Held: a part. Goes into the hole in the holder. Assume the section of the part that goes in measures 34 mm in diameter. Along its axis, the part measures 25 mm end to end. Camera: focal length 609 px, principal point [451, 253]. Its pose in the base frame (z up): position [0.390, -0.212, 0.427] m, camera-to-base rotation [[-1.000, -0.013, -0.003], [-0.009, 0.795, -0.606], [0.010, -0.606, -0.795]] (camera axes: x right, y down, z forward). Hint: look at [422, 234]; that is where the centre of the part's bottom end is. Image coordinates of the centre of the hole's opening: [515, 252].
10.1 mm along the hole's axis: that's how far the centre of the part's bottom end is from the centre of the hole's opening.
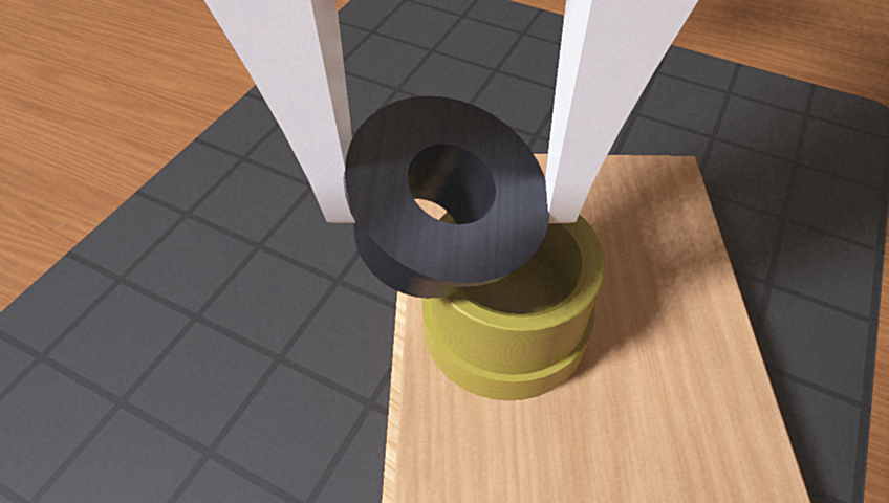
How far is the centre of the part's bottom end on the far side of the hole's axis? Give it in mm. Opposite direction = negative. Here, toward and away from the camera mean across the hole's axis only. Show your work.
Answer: Leading end at [422, 234], hole at [515, 252]
Gap along the axis ≈ 10.1 mm
Pushed straight in, it lands at [423, 258]
Its miss has a component of 11.3 px to the near side
Scale that way ≈ 3.04 px/mm
Offset = 11.3 / 3.04 = 3.7 mm
Answer: -3.7
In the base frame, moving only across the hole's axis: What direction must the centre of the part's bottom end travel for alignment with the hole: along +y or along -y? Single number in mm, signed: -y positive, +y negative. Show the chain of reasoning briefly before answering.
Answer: Move right ≈ 24.1 mm, along [-1.00, 0.06, 0.00]
Move to the far side ≈ 3.7 mm, along [-0.06, -1.00, 0.00]
y: 24.1 × 0.06 + 3.7 × -1.0 = -2.3 mm
Answer: 2.3
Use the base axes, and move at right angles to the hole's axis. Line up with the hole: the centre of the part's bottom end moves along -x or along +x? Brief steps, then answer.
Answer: Move right ≈ 24.1 mm, along [-1.00, 0.06, 0.00]
Move to the far side ≈ 3.7 mm, along [-0.06, -1.00, 0.00]
x: 24.1 × -1.0 + 3.7 × -0.06 = -24.3 mm
Answer: -x
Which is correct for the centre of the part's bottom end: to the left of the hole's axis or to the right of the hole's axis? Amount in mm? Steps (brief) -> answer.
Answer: Leading end at [422, 234], hole at [515, 252]
Gap along the axis ≈ 10.1 mm
Pushed straight in, it lands at [423, 258]
Its miss has a component of 92.1 px left
Scale that way ≈ 3.82 px/mm
Offset = 92.1 / 3.82 = 24.1 mm
Answer: Left, 24.1 mm
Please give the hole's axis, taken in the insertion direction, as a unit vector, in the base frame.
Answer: [0.00, 0.00, -1.00]
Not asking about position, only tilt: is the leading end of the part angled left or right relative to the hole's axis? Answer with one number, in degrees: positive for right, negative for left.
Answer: -18
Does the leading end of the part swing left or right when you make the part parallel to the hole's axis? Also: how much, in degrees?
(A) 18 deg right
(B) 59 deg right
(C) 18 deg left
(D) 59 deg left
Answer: A
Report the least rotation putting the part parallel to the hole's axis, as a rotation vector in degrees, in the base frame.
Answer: [11, 17, 0]
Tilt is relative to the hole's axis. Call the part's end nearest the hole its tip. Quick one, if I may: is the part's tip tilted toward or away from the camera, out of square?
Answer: Away
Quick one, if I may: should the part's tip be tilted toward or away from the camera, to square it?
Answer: Toward
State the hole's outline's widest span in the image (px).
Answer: 135 px
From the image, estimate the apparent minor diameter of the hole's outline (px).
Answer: 106 px
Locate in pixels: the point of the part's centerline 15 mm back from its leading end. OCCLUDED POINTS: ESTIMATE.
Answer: [439, 204]
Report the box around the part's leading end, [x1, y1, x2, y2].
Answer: [353, 175, 486, 298]
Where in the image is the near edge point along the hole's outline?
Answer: [515, 309]
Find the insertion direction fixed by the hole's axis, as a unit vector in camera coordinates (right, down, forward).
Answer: [-0.01, 0.61, 0.80]
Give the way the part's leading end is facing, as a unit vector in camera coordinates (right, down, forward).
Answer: [-0.30, 0.41, 0.86]
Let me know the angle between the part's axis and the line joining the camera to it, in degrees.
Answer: 31 deg
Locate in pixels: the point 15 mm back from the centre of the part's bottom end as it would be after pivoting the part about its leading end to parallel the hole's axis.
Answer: [420, 192]
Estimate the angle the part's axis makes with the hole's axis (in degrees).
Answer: 21 deg
